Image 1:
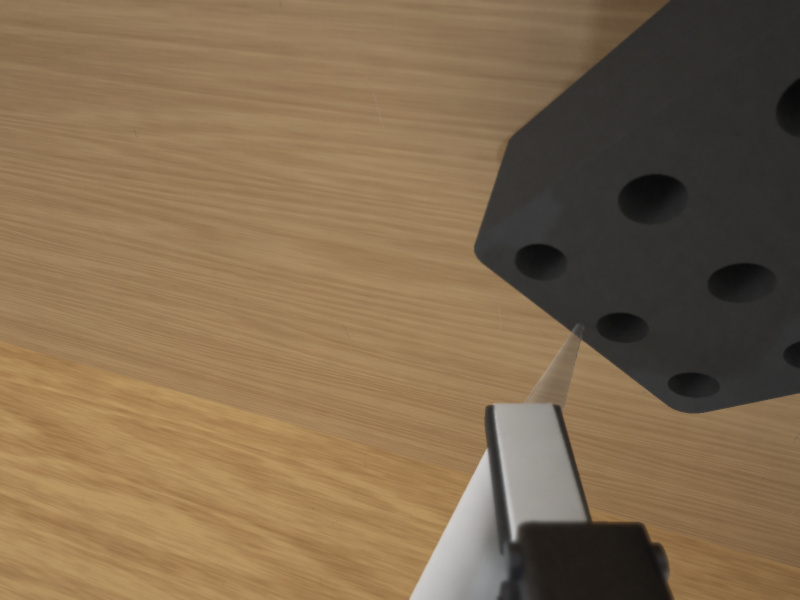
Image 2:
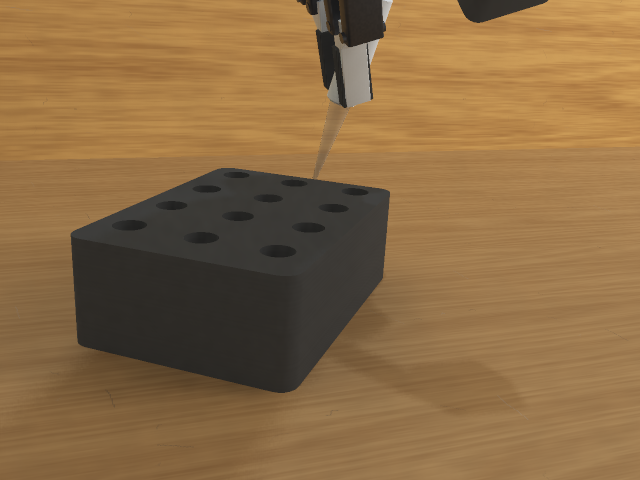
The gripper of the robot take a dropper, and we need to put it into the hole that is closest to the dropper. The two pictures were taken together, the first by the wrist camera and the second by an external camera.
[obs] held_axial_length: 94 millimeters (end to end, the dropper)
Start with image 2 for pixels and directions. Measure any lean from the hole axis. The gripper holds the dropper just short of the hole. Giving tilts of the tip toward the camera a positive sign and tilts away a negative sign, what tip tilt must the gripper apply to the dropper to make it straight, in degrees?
+10.3°
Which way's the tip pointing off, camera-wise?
Away from the camera.
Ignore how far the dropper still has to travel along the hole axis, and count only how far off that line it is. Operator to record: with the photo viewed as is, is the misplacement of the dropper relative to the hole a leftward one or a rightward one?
Rightward
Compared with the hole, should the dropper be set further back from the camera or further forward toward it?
Further forward
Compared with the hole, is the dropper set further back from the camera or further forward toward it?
Further back
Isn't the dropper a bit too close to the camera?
No
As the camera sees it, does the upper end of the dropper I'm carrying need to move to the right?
No
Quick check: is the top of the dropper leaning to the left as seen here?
No.
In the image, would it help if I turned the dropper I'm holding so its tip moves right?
Yes
